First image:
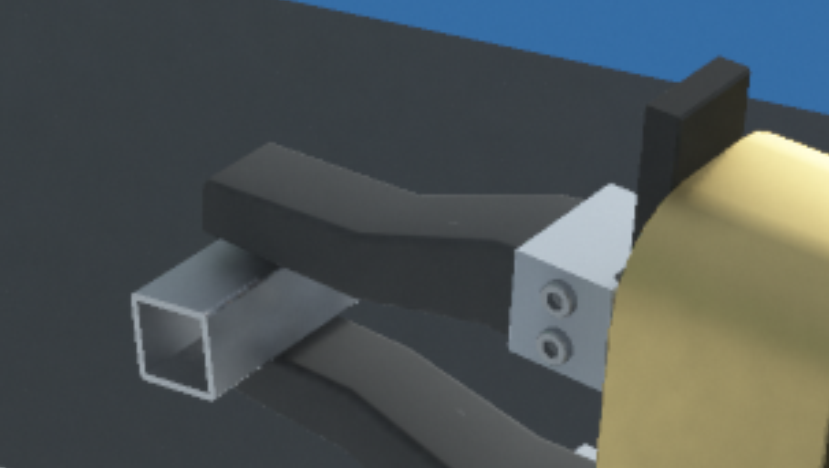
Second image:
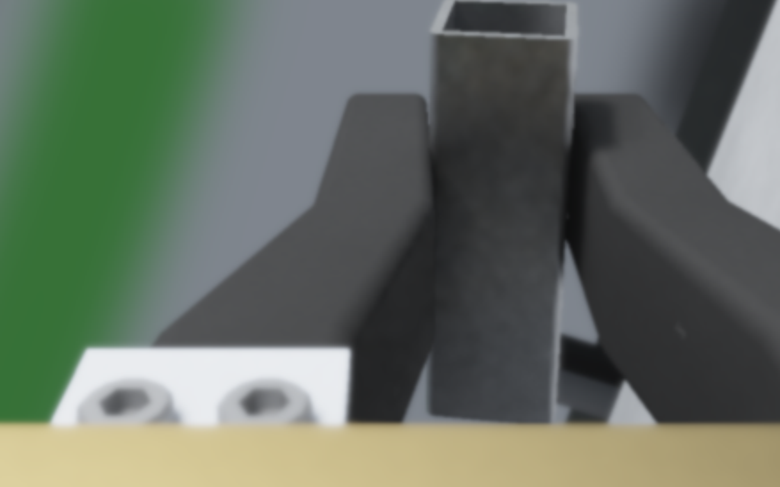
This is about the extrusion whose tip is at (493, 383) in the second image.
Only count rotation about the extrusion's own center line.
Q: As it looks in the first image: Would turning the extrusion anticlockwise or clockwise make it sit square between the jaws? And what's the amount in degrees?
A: 9 deg clockwise
